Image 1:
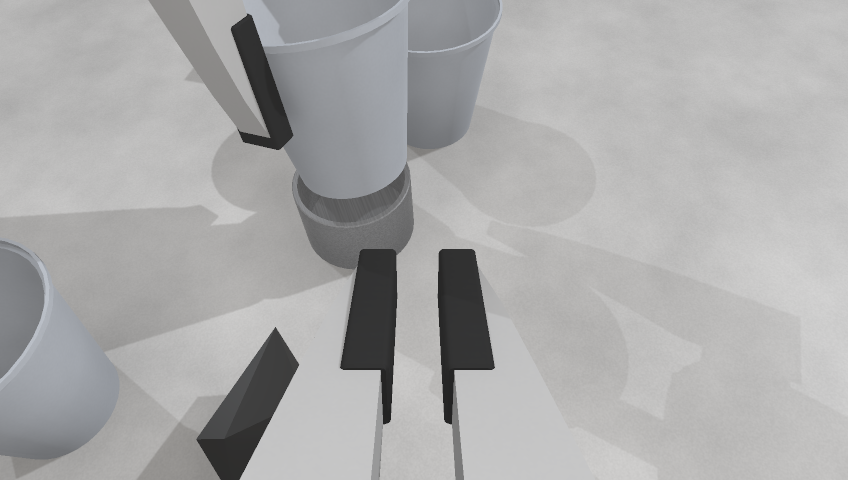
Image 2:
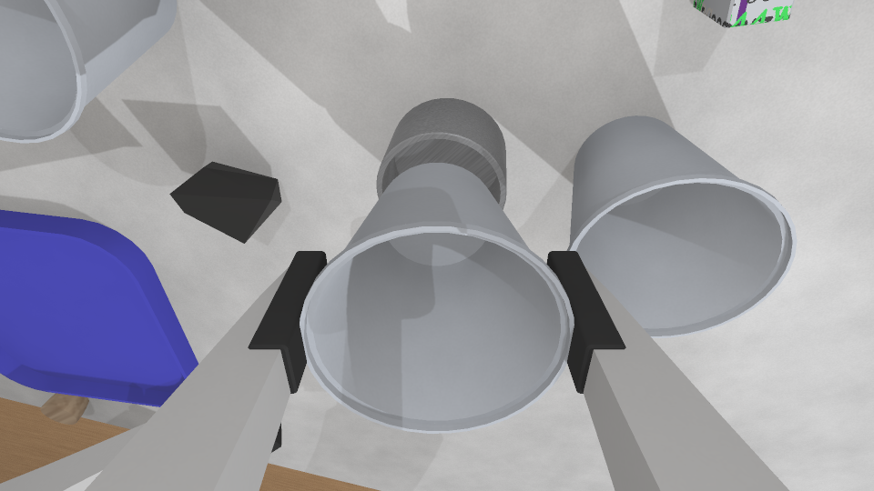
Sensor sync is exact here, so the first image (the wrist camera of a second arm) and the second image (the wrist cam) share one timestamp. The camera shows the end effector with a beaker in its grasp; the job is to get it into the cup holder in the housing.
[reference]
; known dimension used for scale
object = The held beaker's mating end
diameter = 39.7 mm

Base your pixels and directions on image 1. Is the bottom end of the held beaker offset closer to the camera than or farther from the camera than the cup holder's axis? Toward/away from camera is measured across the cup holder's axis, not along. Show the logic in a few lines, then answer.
Image 1: leading end at (353, 162), cup holder at (351, 178)
Image 2: leading end at (437, 218), cup holder at (440, 193)
Let g be the gap along the axis, d the offset away from image 1's camera, and s the offset to the right in image 1
s ≈ 2.3 mm
In image 1 it looks 5.6 mm out along the axis: 0.66 g + 0.75 d - 0.01 s = 5.6
In image 2 it looks 8.3 mm out along the axis: 0.55 g - 0.62 d + 0.57 s = 8.3
Solving: g = 10.6 mm, d = -1.8 mm
Answer: Closer

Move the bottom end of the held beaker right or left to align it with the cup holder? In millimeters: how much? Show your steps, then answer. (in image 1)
Leading end at (353, 162), cup holder at (351, 178)
Gap along the axis ≈ 10.6 mm
Pushed straight in, it lands at (357, 181)
Its miss has a component of 5.9 px right
Scale that way ≈ 2.59 px/mm
Offset = 5.9 / 2.59 = 2.3 mm
Answer: Left, 2.3 mm

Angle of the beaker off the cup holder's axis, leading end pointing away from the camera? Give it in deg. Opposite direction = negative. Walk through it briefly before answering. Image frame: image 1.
If it were straight, the beaker would be seen about 43° from end-on
It's seen about 53° from end-on
Its rear end leans 53 - 43 = 10° farther from the camera, so its leading end points closer to the camera
Answer: -10

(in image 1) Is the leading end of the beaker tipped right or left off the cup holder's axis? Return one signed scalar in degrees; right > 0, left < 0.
+3
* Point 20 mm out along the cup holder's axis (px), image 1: (343, 142)
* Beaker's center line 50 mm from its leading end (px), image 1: (319, 34)
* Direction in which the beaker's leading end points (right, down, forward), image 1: [0.13, 0.68, 0.72]
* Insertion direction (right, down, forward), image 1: [0.04, 0.56, 0.83]
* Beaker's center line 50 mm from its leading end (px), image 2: (437, 311)
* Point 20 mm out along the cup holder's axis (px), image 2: (434, 227)
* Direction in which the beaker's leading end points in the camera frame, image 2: [0.00, -0.51, 0.86]
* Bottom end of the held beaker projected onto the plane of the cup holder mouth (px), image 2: (440, 200)
